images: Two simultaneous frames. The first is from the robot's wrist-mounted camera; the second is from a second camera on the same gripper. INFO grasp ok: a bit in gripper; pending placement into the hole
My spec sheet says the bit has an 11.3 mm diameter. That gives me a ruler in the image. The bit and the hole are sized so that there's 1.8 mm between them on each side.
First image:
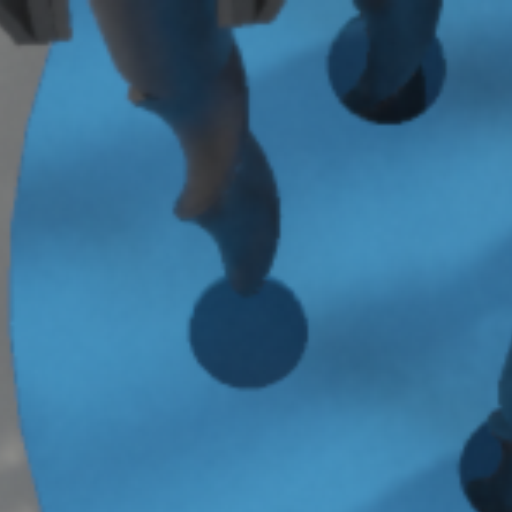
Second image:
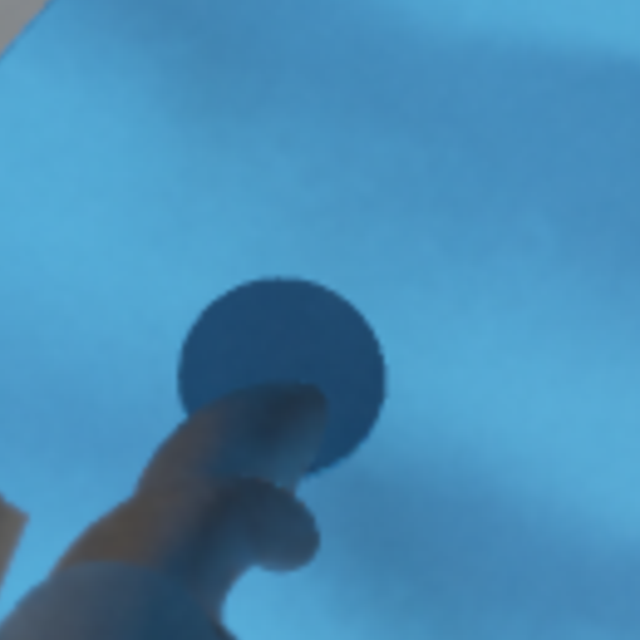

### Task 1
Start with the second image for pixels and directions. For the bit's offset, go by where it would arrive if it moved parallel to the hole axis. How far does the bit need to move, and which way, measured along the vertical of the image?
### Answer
0.6 mm toward the bottom
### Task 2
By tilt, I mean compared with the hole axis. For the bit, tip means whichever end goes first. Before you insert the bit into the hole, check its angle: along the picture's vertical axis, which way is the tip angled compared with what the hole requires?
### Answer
Down
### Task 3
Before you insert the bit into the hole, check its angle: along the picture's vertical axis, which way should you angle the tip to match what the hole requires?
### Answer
Up
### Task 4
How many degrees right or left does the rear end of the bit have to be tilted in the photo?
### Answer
6° right.
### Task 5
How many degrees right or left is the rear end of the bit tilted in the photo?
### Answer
6° left.
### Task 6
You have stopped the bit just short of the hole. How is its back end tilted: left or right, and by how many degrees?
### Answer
Left, 6°
